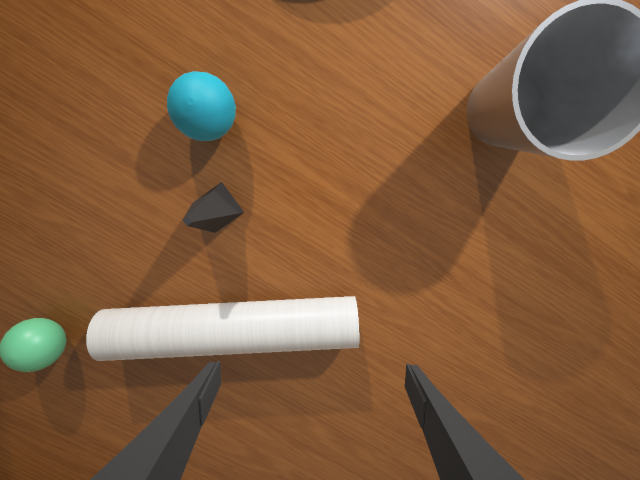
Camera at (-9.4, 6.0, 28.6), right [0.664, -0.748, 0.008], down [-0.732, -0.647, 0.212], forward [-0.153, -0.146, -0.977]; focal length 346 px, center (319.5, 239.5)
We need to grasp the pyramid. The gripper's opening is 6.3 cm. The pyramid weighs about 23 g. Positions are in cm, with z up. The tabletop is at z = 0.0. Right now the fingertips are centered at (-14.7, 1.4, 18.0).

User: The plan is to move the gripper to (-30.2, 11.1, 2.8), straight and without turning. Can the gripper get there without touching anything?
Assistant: No

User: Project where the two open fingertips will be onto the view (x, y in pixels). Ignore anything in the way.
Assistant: (56, 319) and (136, 321)
